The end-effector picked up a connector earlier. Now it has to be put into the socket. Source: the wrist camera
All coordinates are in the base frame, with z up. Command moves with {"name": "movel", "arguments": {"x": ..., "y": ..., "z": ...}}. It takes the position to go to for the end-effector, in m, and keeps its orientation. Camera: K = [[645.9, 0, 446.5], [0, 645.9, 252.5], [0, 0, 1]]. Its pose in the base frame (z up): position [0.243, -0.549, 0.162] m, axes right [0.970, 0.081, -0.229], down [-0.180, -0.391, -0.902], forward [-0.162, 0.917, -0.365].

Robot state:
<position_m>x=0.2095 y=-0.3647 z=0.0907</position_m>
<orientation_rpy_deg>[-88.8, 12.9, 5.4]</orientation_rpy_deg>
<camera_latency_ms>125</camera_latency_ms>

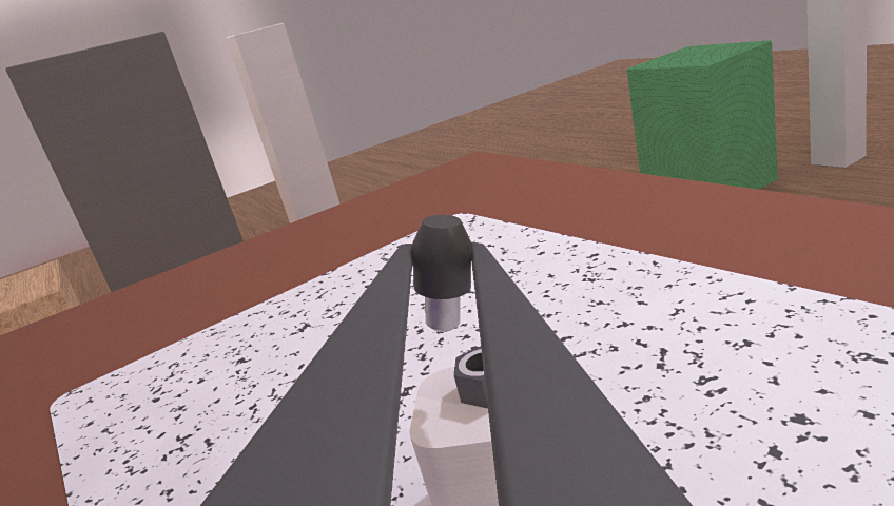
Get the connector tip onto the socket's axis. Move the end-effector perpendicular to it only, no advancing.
{"name": "movel", "arguments": {"x": 0.2197, "y": -0.3684, "z": 0.0907}}
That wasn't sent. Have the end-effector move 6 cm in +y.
{"name": "movel", "arguments": {"x": 0.2095, "y": -0.3047, "z": 0.0907}}
